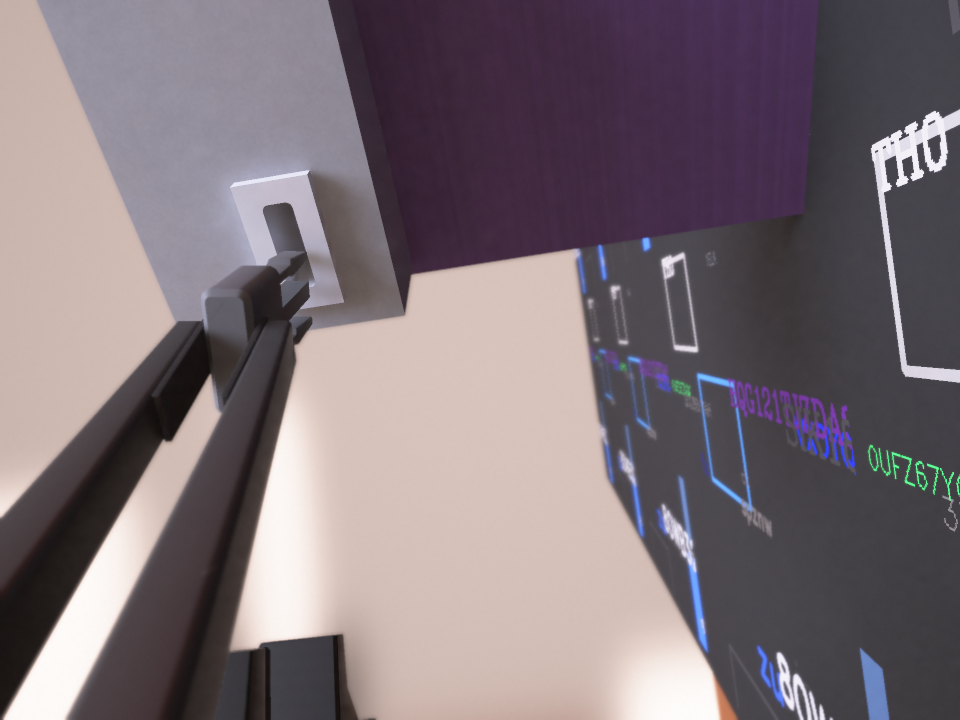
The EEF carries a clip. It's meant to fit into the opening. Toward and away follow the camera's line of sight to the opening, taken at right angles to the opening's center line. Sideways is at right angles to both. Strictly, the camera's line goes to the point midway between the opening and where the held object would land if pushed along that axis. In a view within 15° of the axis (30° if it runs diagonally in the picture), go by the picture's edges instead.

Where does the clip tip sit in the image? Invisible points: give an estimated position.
x=298, y=288
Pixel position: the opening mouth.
x=289, y=247
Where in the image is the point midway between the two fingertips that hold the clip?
x=239, y=338
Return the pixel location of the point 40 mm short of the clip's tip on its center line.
x=231, y=356
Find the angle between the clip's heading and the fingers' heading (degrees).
10 degrees
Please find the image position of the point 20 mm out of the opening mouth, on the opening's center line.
x=266, y=290
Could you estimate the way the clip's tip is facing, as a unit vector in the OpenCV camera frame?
[0.03, -0.36, 0.93]
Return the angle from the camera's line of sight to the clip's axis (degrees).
22 degrees
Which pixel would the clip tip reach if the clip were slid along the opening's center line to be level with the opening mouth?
x=299, y=285
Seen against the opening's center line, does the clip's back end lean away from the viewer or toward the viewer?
Toward
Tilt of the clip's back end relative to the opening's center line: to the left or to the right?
Left
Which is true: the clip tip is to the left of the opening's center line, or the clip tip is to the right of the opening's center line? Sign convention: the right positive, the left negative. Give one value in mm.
+5
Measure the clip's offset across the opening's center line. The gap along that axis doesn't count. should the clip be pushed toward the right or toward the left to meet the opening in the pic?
toward the left
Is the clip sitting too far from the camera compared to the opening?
Yes
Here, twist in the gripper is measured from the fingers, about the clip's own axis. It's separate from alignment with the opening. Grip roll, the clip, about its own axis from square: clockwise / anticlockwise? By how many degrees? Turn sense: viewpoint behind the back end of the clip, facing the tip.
0 degrees
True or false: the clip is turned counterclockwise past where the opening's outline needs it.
False
